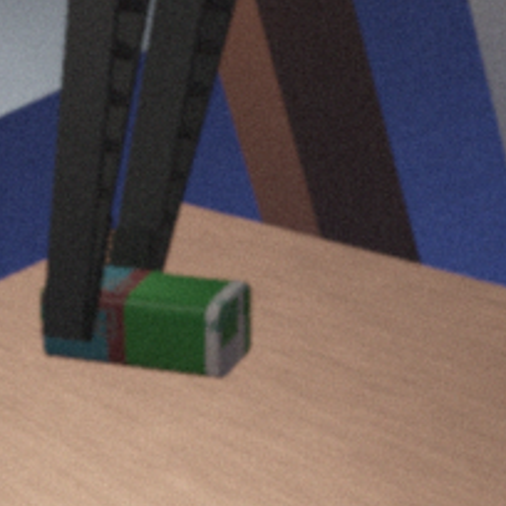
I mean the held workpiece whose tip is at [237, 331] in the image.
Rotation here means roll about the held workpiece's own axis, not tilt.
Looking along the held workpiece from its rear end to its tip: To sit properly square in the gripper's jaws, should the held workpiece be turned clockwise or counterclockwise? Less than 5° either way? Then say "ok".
counterclockwise

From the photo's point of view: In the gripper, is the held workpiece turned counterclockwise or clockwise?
counterclockwise

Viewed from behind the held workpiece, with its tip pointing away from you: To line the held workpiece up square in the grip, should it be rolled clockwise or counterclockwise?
counterclockwise
